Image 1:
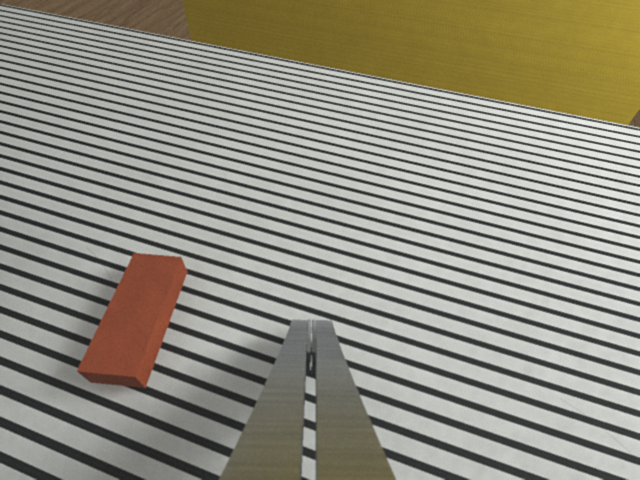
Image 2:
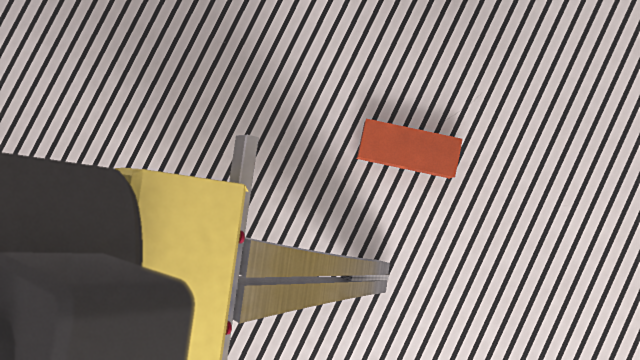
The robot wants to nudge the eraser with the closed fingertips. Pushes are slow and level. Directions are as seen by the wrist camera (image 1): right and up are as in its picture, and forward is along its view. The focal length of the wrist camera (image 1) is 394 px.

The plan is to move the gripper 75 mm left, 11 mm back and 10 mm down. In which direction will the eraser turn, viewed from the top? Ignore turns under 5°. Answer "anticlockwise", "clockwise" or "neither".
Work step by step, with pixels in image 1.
The push goes from (311, 329) to (104, 363).
In image 1, it goes mostly left.
The center of mass is at (139, 315).
The push's line passes below the center of mass.
Pushing left, below the center of mass, turns it clockwise.
Answer: clockwise

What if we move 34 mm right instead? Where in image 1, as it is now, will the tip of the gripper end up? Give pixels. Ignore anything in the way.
(399, 329)

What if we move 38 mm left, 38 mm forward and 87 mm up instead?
(234, 132)
